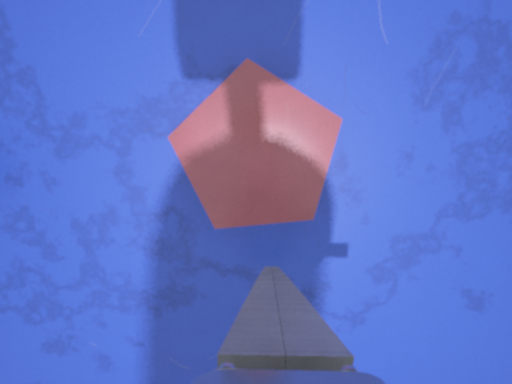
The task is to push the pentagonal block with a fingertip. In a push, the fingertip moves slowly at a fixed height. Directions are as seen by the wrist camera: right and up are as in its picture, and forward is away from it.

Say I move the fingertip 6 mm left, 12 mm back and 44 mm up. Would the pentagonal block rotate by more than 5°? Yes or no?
No

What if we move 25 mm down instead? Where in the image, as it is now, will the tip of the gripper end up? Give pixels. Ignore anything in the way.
(271, 315)

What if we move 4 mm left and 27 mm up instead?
(264, 226)
